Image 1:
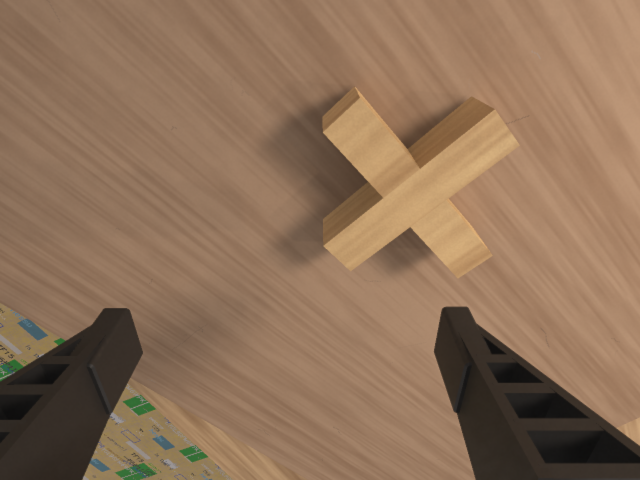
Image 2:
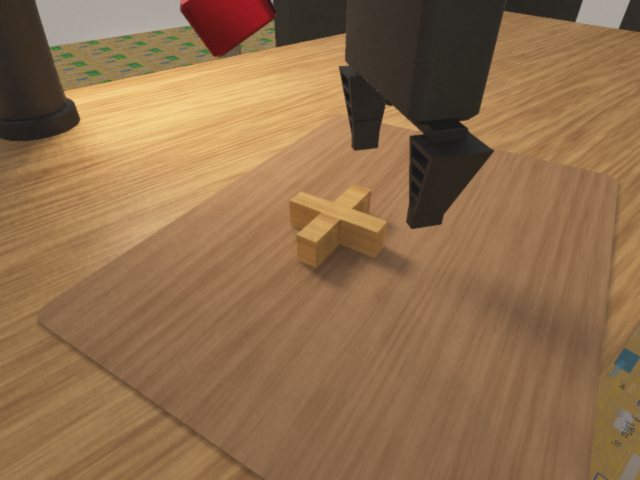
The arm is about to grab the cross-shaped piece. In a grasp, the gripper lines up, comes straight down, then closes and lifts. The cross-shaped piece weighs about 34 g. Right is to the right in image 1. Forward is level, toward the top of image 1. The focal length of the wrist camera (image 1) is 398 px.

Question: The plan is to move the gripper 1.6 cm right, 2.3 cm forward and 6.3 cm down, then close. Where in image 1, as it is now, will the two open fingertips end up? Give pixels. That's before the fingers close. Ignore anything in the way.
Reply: [226, 177] and [444, 176]

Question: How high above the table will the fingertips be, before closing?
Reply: 1.0 cm

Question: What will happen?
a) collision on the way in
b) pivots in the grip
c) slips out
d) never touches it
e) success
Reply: a

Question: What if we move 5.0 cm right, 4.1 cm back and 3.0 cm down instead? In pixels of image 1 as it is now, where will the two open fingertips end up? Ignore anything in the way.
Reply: [312, 354] and [525, 353]

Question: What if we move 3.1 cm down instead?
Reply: [171, 271] and [415, 270]
